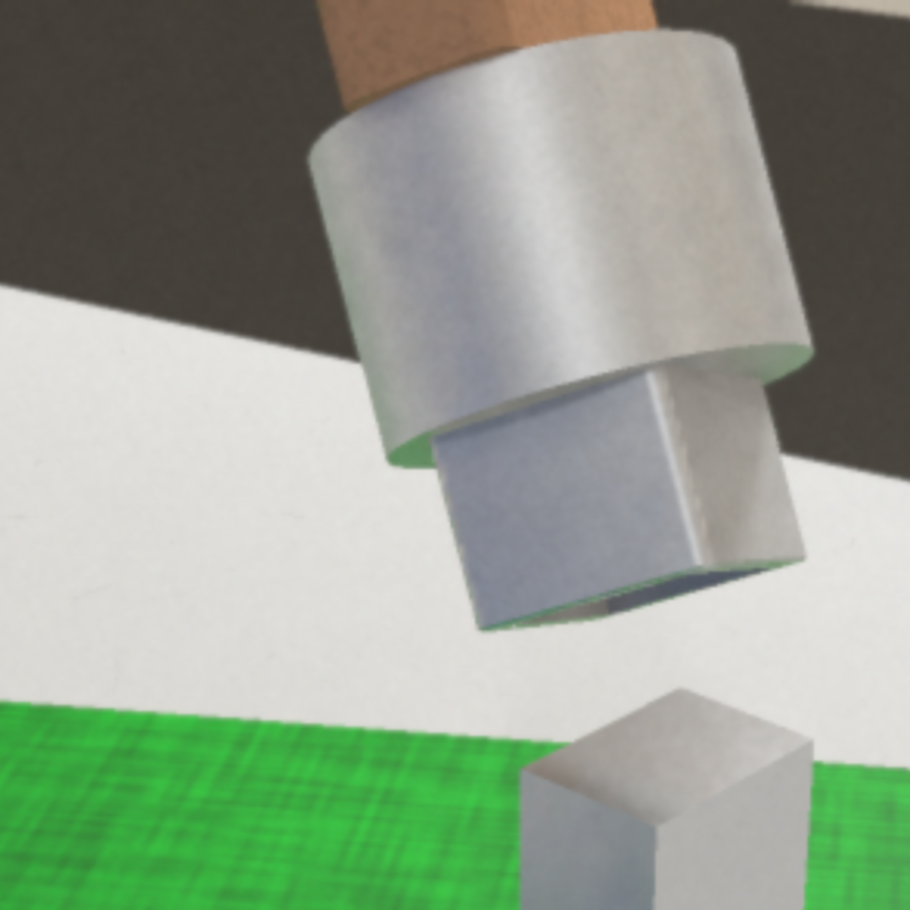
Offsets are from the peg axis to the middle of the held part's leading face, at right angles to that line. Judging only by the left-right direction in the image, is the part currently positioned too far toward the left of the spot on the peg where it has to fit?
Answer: Yes
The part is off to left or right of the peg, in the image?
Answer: Left
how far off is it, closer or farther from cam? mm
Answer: closer, 3 mm
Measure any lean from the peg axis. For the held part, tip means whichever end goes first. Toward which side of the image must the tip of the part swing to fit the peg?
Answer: Left
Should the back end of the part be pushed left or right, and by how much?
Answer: Right, 16°
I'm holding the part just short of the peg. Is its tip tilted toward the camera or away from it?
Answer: Toward the camera.
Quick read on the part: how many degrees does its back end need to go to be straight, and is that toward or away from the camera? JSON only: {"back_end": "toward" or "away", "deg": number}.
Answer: {"back_end": "toward", "deg": 28}
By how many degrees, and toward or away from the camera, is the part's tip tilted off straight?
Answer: 28 degrees, toward the camera.
